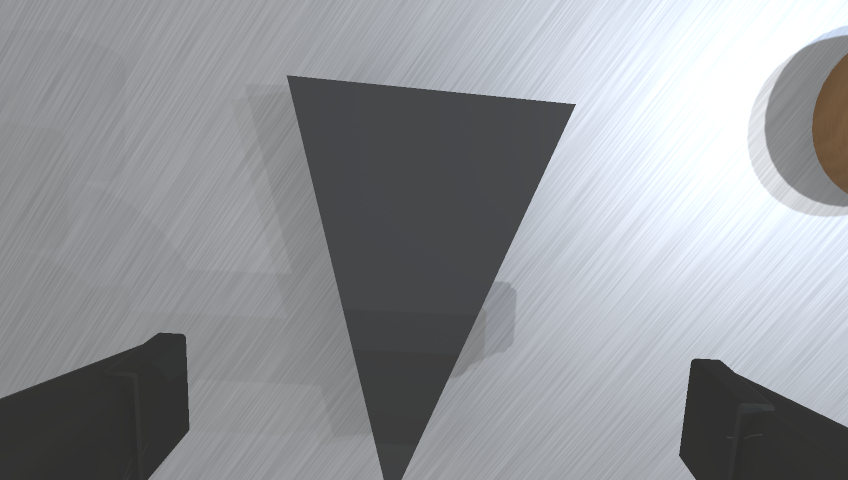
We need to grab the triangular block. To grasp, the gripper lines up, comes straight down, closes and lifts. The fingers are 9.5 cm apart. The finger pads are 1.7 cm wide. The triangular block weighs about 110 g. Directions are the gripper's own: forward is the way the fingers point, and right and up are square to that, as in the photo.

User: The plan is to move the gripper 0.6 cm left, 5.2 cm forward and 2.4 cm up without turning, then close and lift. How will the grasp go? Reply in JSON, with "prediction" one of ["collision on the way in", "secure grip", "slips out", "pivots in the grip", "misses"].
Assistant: {"prediction": "secure grip"}

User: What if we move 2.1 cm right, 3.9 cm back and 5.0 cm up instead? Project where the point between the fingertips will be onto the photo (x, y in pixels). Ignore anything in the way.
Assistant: [631, 143]

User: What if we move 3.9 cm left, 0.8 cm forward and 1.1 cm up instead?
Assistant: [243, 318]
